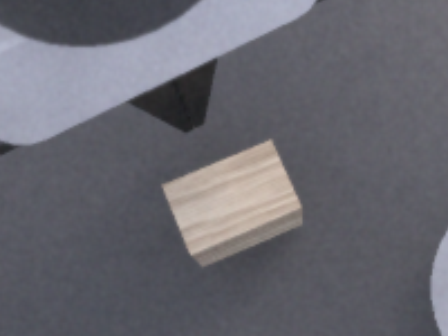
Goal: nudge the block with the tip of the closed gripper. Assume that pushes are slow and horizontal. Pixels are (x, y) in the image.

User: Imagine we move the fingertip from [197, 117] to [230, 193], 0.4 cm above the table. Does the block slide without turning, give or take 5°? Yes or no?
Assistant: Yes
